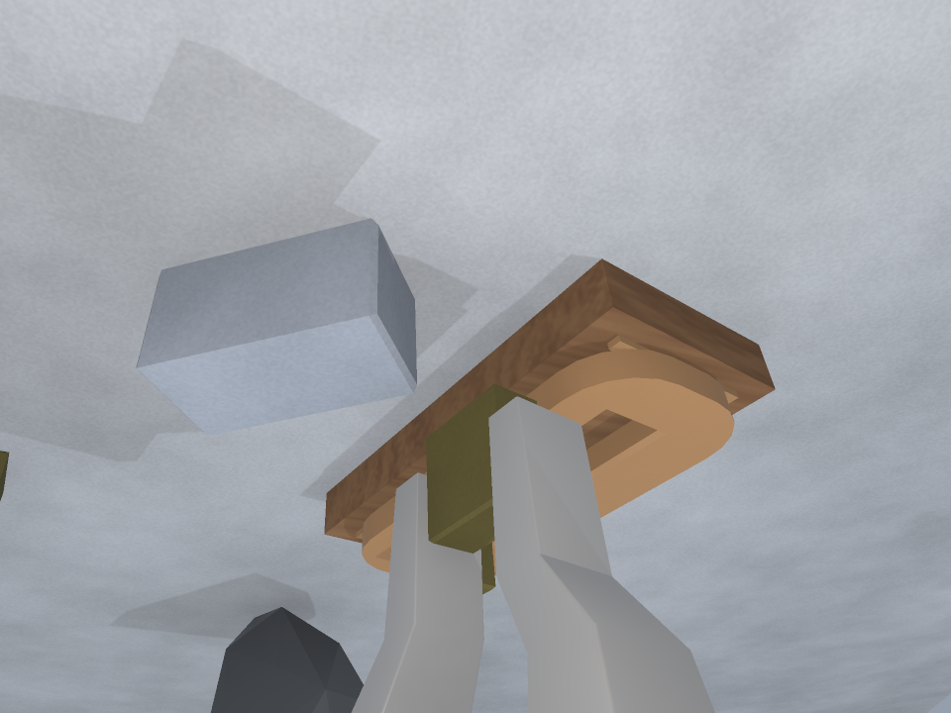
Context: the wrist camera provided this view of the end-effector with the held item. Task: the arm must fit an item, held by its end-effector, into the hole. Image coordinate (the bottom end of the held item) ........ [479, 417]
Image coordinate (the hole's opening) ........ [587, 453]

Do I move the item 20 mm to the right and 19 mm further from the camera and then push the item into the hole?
Yes. It's already straight, so go ahead.
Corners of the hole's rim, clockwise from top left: [520, 471], [606, 413], [658, 434], [571, 488]
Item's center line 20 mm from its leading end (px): [486, 513]
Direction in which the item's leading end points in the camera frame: [-0.06, -0.79, 0.61]

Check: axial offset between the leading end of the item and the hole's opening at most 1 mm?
Yes
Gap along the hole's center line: 0 mm
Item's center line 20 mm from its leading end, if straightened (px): [487, 513]
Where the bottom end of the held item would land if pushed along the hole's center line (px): [479, 416]
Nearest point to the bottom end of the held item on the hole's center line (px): [587, 454]
